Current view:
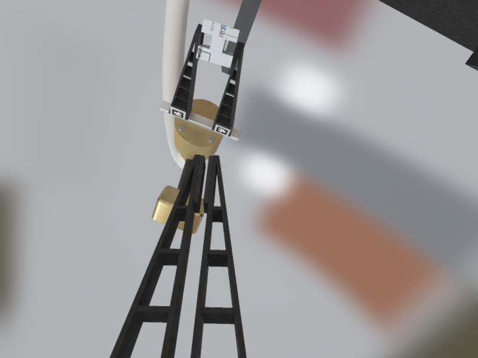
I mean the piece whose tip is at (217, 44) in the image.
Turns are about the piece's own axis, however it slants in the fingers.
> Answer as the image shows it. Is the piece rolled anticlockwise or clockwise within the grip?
Anticlockwise
